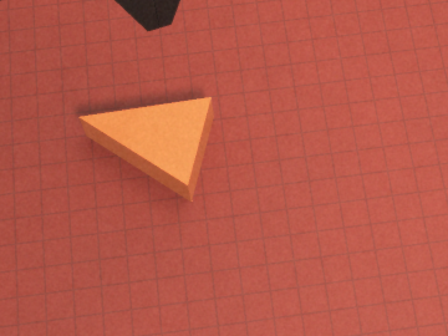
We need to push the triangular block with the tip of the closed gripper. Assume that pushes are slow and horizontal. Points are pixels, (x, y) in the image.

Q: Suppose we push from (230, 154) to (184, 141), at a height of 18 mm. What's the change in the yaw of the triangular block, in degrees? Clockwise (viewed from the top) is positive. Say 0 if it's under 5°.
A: 0
